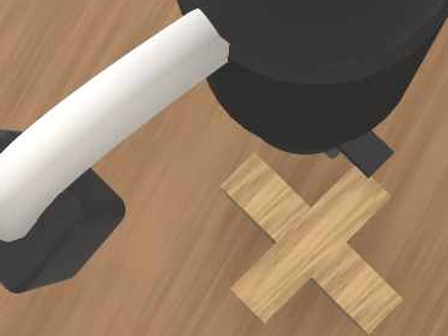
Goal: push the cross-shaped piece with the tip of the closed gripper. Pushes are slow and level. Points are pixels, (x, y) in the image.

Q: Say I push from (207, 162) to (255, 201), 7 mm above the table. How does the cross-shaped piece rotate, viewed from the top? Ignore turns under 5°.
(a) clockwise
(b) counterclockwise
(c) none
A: c
